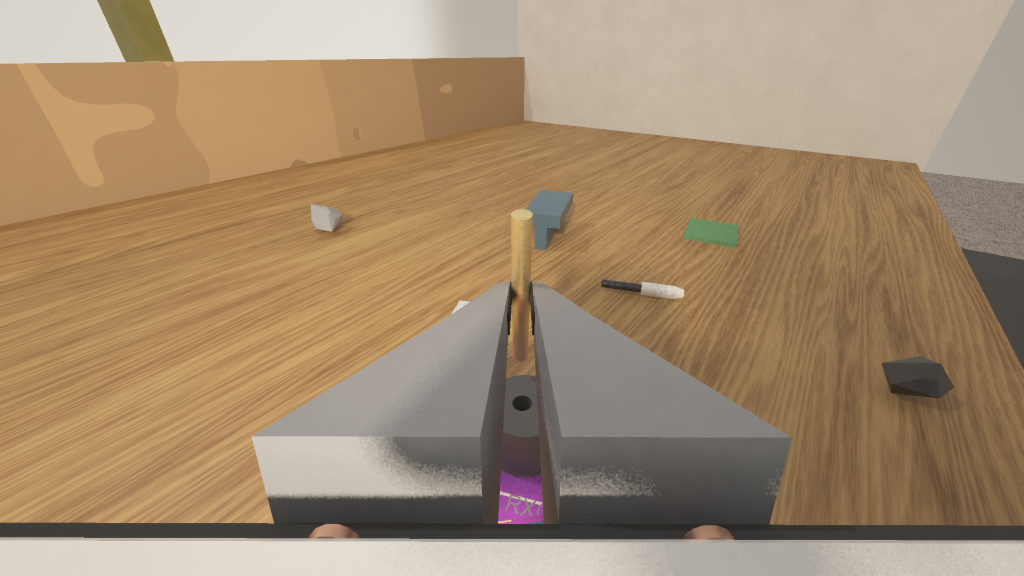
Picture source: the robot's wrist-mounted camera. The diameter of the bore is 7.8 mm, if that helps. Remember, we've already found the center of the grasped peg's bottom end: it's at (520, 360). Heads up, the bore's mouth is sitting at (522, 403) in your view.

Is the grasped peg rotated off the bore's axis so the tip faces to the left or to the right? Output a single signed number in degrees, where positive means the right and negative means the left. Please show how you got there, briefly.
Tip at (520, 360)
50 mm back along its center line: (521, 264)
If it were straight, that would be at (520, 252)
The difference has a component of 1.1 px to the right
At about 2.92 px/mm, that's 1.1 / 2.92 = 0.4 mm
Its tail end leans asin(0.4 / 50) = 0° that way
So: 0

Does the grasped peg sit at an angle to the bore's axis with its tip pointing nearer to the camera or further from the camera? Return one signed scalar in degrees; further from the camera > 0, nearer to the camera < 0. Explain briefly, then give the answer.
If it were straight, the grasped peg would be seen about 48° from end-on
It's seen about 39° from end-on
Its tail end leans 48 - 39 = 9° nearer to the camera, so its tip points further from the camera
So: 9

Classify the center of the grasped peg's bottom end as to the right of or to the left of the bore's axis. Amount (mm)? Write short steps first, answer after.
Tip at (520, 360), bore at (522, 403)
Gap along the axis ≈ 6.4 mm
Pushed straight in, it lands at (520, 371)
Its miss has a component of 1.8 px to the left
Scale that way ≈ 2.45 px/mm
Offset = 1.8 / 2.45 = 0.7 mm
So: Left, 0.7 mm

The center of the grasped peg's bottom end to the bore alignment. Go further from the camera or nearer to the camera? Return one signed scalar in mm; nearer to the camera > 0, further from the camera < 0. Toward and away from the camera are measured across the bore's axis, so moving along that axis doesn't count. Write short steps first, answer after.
Tip at (520, 360), bore at (522, 403)
Gap along the axis ≈ 6.4 mm
Pushed straight in, it lands at (520, 371)
Its miss has a component of 31.4 px further from the camera
Scale that way ≈ 1.82 px/mm
Offset = 31.4 / 1.82 = 17.3 mm
So: 17.3

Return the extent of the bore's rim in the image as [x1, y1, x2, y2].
[512, 395, 532, 411]

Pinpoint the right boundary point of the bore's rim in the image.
(532, 403)

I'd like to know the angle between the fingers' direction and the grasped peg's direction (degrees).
68 deg

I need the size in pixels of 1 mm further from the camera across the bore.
2.0

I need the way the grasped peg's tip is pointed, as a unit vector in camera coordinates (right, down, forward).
[0.00, 0.76, 0.64]
